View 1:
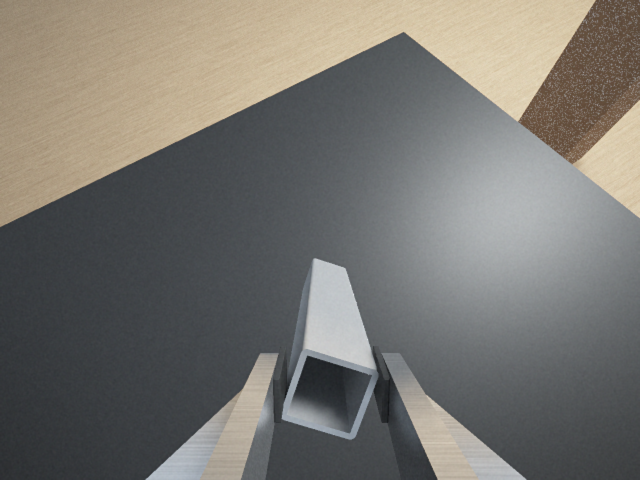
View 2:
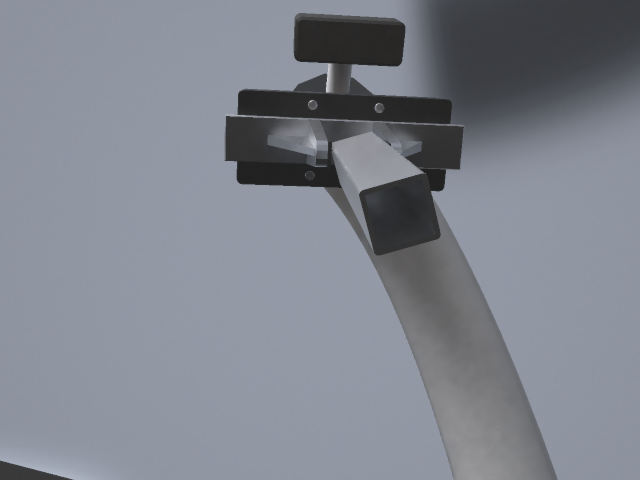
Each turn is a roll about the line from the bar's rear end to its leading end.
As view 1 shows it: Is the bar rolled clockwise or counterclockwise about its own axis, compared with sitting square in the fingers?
Clockwise

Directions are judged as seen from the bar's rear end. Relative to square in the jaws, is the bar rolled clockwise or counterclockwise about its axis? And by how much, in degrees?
18° clockwise
